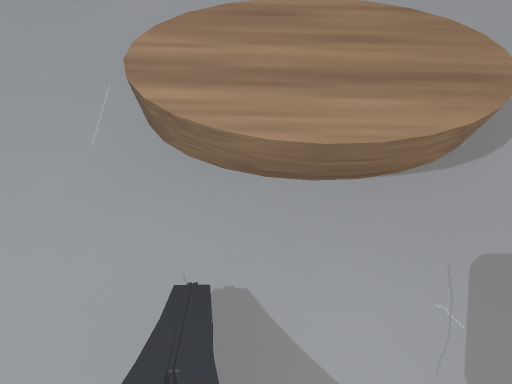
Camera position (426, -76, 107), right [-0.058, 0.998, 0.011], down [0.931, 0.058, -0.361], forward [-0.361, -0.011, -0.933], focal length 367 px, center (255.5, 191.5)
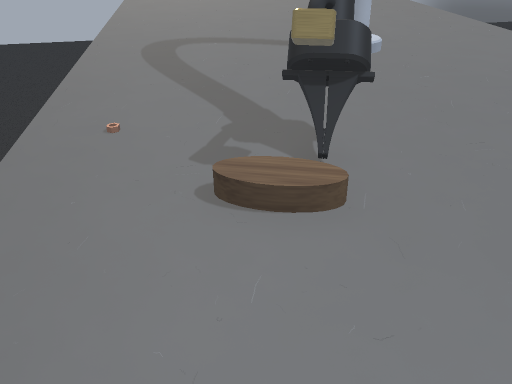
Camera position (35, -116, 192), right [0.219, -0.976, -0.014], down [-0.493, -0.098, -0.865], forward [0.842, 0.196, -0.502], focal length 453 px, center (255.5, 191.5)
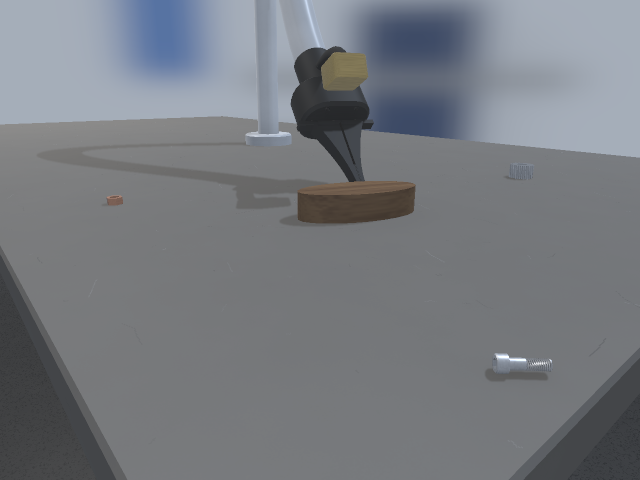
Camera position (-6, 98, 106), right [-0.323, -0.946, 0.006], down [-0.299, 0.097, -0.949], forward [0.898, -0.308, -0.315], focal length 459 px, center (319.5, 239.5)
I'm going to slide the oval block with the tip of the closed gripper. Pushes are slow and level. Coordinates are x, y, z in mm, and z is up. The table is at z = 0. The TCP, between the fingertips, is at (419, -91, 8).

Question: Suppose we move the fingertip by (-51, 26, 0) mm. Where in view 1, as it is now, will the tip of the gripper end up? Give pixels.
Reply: (298, 134)

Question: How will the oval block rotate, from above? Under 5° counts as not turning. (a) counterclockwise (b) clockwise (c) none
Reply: c
